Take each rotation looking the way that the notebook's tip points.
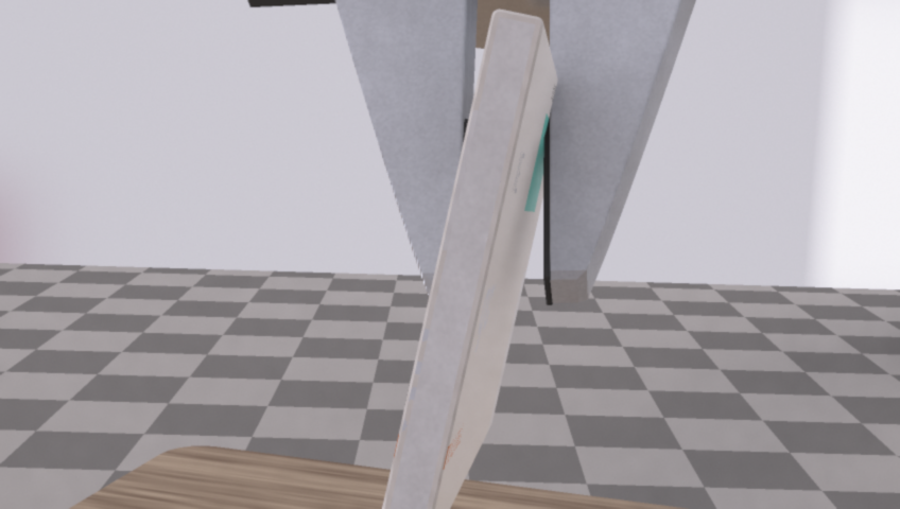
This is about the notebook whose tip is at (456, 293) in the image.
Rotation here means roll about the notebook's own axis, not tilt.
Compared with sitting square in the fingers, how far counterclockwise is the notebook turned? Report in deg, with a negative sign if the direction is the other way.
14.0
